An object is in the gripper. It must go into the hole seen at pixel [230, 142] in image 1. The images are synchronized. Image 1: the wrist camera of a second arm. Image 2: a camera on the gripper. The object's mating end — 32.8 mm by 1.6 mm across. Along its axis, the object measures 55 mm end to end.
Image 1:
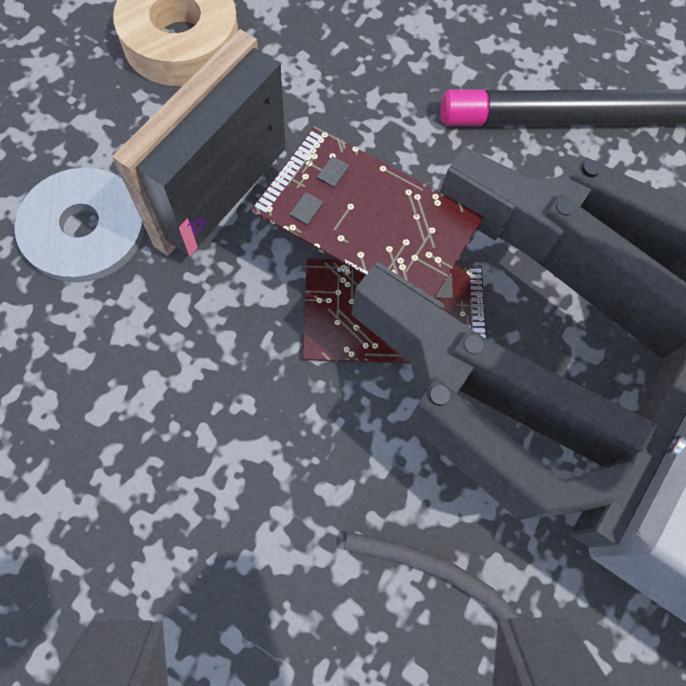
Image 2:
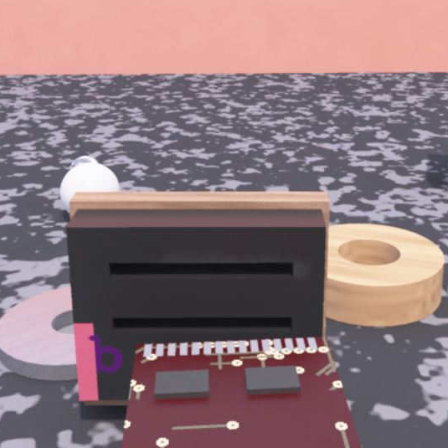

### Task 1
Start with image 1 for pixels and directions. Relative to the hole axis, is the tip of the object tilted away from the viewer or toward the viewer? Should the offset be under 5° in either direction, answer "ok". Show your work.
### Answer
If it were straight, the object would be seen about 69° from end-on
It's seen about 71° from end-on
Its rear end leans 71 - 69 = 2° away from the viewer, so its tip points toward the viewer
Answer: ok
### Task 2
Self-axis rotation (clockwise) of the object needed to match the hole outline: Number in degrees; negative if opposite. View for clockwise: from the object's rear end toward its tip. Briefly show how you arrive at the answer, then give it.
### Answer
Across its tip, its midline runs from [251, 210] to [314, 127]
Matched to the hole, that would run from [251, 210] to [314, 127]
So it's rolled about 0°
Answer: 0
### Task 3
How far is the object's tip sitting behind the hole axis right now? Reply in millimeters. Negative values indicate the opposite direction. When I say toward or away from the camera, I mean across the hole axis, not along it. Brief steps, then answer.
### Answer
Image 1: tip at [283, 167], hole at [230, 142]
Image 2: tip at [232, 344], hole at [201, 270]
Let g be the gap along the axis, d the offset away from image 1's camera, and s the offset downward in image 1
s ≈ -1.8 mm
In image 1 it looks 15.8 mm out along the axis: 0.9 g + 0.44 d = 15.8
In image 2 it looks 7.2 mm across the axis (right is positive): 0.6 d - 0.8 s = 7.2
Solving: g = 12.9 mm, d = 9.6 mm
Answer: 9.6
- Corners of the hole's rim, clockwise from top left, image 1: [268, 96], [269, 104], [190, 189], [188, 182]
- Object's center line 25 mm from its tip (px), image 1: [360, 209]
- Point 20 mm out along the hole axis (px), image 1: [290, 180]
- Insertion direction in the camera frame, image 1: [-0.82, -0.55, 0.16]
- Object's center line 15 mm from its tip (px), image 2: [237, 397]
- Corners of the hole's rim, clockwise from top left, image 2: [108, 263], [293, 262], [293, 278], [109, 278]
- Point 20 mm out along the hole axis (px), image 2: [193, 326]
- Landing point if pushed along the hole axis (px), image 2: [234, 307]
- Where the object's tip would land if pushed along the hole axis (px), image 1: [247, 144]
